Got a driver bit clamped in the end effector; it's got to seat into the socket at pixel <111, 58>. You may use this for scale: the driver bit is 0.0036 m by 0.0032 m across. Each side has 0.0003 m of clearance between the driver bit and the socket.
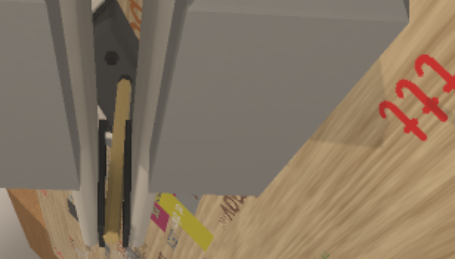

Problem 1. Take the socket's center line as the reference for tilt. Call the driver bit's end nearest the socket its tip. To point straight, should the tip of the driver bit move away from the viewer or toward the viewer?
away
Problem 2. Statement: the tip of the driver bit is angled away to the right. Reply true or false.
true
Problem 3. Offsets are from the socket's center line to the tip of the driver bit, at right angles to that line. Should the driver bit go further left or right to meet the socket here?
left
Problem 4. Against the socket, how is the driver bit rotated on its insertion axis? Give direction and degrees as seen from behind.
Clockwise 16°
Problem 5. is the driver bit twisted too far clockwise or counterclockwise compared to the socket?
clockwise
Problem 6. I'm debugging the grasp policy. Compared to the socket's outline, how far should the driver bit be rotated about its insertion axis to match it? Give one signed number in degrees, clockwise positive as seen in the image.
-16°
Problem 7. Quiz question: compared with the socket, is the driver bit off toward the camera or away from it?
Toward it
